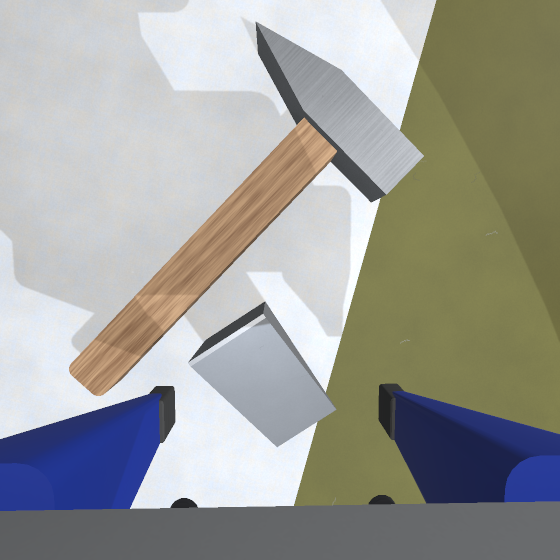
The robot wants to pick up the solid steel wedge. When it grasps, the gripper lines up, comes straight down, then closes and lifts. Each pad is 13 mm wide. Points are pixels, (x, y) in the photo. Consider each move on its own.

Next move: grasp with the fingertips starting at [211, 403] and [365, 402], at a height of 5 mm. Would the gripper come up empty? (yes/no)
yes

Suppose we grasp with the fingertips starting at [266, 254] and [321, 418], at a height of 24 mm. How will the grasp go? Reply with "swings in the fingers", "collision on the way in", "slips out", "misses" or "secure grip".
slips out
